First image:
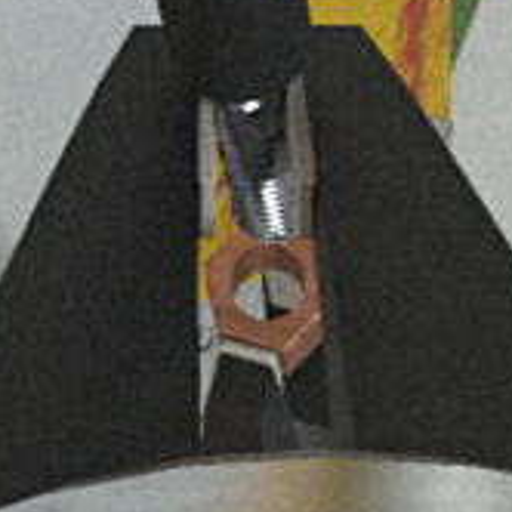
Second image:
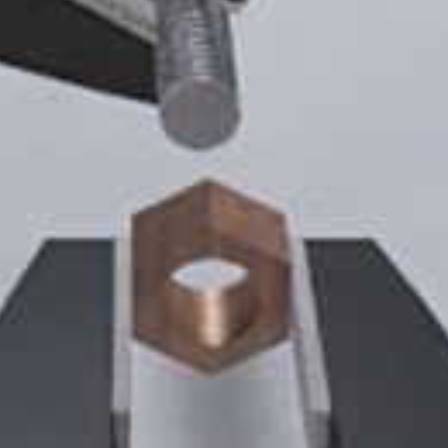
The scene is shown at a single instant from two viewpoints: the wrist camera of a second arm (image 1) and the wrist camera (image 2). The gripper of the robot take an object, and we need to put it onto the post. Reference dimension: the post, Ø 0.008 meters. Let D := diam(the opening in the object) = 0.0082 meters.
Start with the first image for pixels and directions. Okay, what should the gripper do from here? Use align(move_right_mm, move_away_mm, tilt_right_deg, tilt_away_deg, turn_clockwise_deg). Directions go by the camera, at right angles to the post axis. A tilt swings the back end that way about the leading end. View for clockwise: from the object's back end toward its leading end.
align(1.8, -0.9, 3, -1, 0)
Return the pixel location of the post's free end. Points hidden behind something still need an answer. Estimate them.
[271, 206]
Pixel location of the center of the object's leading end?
[267, 281]
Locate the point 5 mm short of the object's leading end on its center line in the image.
[269, 300]
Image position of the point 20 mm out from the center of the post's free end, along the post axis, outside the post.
[287, 293]
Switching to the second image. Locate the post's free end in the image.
[199, 116]
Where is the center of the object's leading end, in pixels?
[207, 249]
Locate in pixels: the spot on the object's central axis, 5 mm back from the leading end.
[210, 288]
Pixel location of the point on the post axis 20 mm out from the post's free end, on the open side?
[208, 240]
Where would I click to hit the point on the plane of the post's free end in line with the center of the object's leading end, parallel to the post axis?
[199, 135]
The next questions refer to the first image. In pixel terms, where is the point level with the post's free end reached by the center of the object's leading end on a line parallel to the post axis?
[251, 201]
